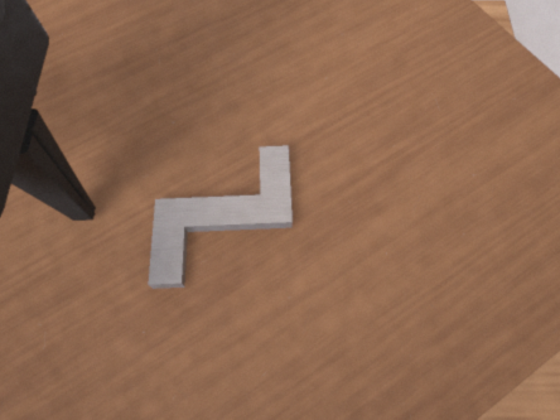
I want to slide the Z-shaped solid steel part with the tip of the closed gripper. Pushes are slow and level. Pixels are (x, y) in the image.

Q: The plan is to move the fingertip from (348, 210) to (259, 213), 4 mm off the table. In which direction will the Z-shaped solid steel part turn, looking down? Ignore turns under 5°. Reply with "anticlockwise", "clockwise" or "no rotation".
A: no rotation
